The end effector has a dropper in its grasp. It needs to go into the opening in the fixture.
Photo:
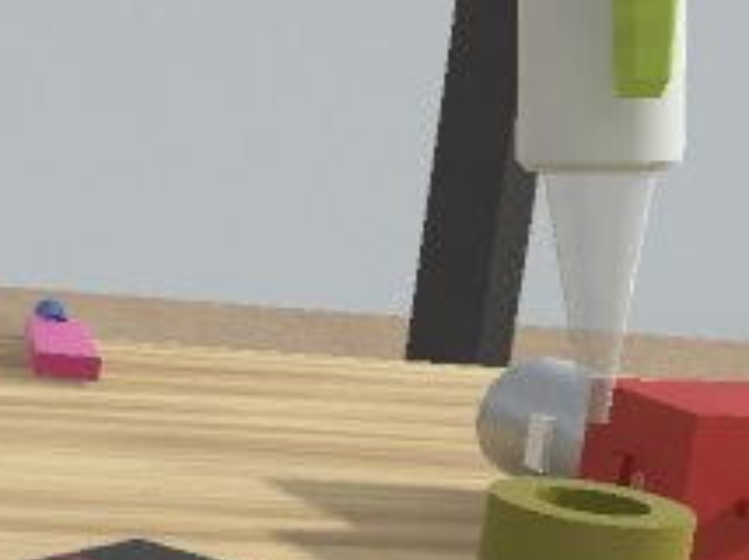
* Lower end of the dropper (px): (595, 422)
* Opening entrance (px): (592, 501)
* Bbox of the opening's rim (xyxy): [532, 487, 651, 516]
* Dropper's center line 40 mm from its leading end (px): (601, 12)
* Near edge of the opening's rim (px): (590, 513)
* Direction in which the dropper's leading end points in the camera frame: [0.02, 0.98, 0.21]
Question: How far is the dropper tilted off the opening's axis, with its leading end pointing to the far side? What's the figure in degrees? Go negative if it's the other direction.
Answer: -2
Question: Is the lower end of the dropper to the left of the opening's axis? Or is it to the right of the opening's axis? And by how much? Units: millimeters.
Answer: Left, 0.9 mm
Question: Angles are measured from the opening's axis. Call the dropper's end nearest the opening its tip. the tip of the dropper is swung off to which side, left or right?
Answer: right
